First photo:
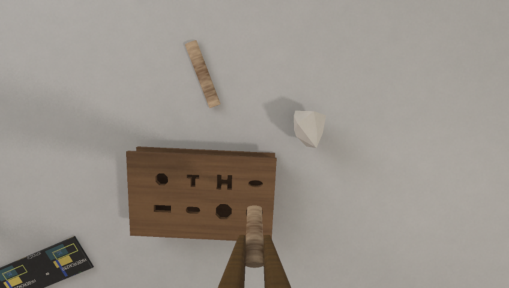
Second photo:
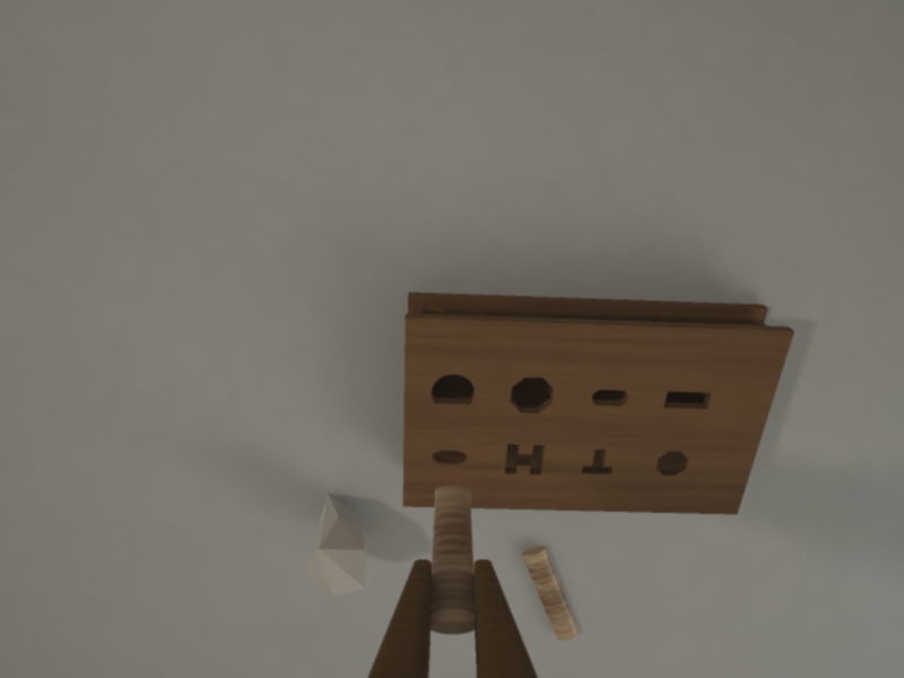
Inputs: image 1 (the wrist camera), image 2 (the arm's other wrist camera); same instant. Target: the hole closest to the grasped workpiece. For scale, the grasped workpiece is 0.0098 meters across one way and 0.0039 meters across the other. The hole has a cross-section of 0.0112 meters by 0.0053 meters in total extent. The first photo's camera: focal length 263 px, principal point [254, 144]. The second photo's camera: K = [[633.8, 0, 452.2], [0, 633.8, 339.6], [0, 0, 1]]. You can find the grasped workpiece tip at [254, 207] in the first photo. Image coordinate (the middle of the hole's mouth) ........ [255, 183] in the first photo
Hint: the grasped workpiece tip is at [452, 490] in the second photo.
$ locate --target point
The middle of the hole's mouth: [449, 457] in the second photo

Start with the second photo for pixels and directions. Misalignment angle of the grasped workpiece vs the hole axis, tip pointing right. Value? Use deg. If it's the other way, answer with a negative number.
1
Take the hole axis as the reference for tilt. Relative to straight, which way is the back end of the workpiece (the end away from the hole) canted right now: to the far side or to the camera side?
Camera side
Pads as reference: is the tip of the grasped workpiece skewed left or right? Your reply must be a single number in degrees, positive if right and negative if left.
0
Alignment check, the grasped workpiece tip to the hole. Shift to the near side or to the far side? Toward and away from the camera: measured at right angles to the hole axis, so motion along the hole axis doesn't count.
far side
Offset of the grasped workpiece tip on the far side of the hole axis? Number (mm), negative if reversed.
-8.0
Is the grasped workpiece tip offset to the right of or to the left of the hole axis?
right
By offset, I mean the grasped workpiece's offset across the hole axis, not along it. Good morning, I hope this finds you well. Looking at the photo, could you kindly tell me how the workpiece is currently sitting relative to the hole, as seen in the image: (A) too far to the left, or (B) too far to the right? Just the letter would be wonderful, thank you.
B
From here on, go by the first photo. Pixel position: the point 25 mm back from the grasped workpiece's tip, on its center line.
[254, 230]
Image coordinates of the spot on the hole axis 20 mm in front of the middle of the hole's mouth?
[255, 193]
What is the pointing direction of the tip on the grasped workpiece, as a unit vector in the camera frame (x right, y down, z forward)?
[0.00, -0.32, 0.95]
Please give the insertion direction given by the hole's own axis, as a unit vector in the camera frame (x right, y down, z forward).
[0.02, -0.19, 0.98]
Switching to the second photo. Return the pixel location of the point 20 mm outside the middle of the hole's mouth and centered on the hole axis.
[450, 499]
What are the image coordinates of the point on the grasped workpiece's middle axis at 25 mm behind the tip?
[452, 546]
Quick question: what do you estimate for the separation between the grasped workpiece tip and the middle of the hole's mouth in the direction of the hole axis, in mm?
25.9
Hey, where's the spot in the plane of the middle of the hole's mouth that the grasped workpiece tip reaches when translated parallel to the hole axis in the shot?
[451, 437]
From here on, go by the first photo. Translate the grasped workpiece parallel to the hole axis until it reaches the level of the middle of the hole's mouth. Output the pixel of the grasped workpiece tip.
[255, 193]
